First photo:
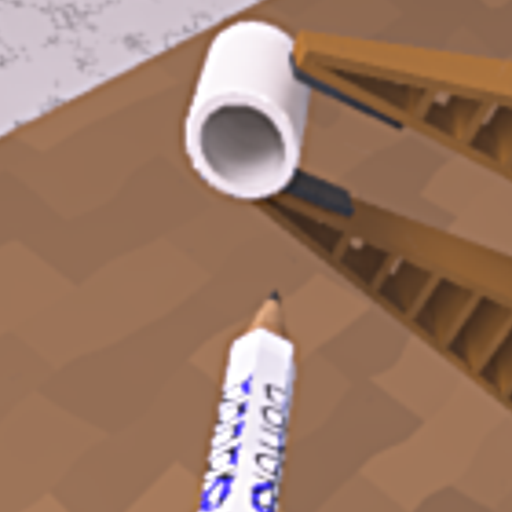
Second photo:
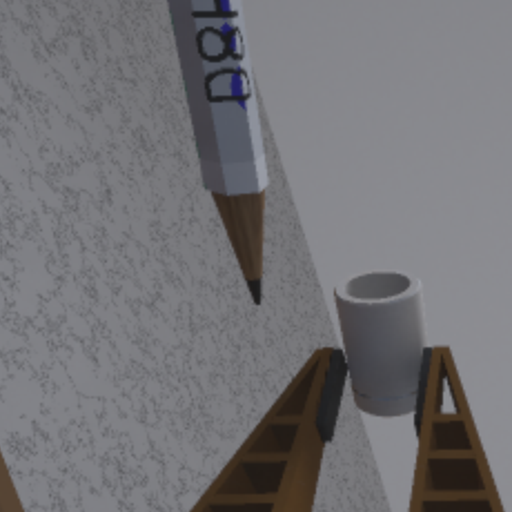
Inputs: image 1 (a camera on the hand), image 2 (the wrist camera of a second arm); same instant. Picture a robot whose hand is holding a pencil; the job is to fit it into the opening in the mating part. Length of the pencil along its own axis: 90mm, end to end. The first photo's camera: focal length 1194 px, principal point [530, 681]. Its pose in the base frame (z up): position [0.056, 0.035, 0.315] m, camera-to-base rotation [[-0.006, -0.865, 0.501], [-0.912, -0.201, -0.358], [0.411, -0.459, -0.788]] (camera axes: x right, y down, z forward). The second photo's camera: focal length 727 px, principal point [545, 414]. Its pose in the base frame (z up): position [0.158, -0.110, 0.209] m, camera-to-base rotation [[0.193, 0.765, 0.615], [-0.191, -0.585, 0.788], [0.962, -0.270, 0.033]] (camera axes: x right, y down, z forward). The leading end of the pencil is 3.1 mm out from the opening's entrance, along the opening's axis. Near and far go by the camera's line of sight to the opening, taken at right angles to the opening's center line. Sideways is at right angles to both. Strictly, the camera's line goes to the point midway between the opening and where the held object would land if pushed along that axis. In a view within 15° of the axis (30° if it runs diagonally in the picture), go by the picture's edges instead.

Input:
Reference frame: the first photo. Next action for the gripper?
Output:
Swing the pencil's tail end 4 degrees away from the camera, pivoting on its leading end. Shift the pencil 9.5 mm left and 21.5 mm toward the camera. Then push it straight in.
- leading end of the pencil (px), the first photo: [275, 293]
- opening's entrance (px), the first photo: [242, 146]
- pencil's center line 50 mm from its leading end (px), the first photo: [247, 465]
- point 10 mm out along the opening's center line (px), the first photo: [235, 176]
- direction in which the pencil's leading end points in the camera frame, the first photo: [-0.07, -0.71, 0.71]
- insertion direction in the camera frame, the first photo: [-0.05, -0.75, 0.66]
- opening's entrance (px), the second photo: [377, 285]
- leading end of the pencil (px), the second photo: [257, 304]
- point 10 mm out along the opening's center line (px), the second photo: [370, 237]
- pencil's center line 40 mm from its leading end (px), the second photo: [215, 59]
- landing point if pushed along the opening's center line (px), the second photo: [261, 319]
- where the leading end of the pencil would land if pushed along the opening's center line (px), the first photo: [276, 283]
